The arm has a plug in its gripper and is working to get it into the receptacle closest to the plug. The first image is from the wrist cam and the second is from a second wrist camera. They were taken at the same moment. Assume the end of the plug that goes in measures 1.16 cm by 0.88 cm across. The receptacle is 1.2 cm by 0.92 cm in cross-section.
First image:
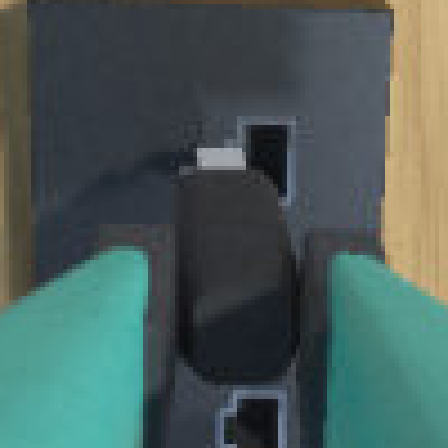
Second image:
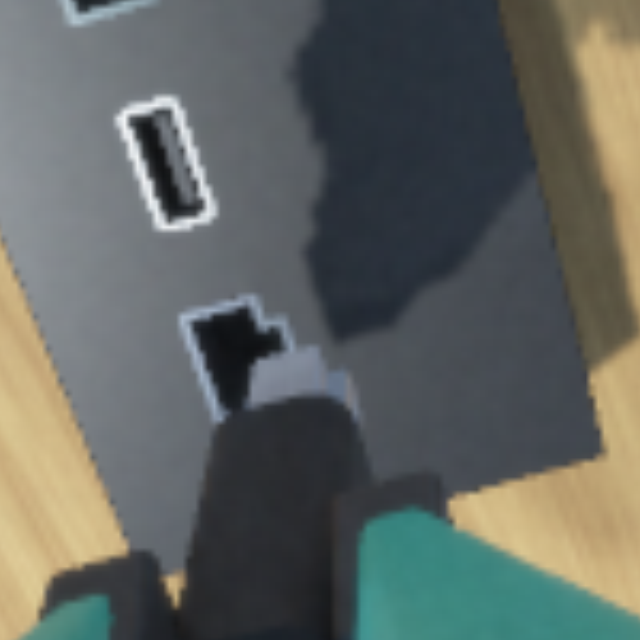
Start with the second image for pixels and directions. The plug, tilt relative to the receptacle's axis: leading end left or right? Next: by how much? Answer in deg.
right, 5 degrees
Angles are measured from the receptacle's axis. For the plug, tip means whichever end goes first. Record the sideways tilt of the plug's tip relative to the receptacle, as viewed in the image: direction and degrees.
Right, 5°
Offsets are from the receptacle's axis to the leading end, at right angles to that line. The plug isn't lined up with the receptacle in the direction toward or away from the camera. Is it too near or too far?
Too near
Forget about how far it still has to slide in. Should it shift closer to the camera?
No
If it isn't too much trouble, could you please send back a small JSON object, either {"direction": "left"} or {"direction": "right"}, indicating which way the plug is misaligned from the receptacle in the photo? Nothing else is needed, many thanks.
{"direction": "right"}
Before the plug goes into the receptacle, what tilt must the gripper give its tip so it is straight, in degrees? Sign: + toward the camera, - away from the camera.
+2°
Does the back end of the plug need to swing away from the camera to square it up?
Yes
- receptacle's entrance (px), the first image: (265, 161)
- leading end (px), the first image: (218, 184)
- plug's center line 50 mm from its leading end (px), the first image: (240, 324)
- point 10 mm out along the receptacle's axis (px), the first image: (266, 177)
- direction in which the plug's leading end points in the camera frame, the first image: [-0.12, -0.34, 0.93]
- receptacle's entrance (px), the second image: (236, 360)
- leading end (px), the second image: (302, 401)
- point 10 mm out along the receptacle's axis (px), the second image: (236, 401)
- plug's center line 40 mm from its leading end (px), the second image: (280, 603)
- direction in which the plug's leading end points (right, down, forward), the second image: [0.01, -0.48, 0.88]
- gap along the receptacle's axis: 14 mm
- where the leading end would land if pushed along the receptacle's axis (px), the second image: (297, 341)
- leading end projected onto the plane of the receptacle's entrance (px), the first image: (220, 161)
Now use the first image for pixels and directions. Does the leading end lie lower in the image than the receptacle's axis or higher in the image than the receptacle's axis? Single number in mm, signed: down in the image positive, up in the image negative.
0
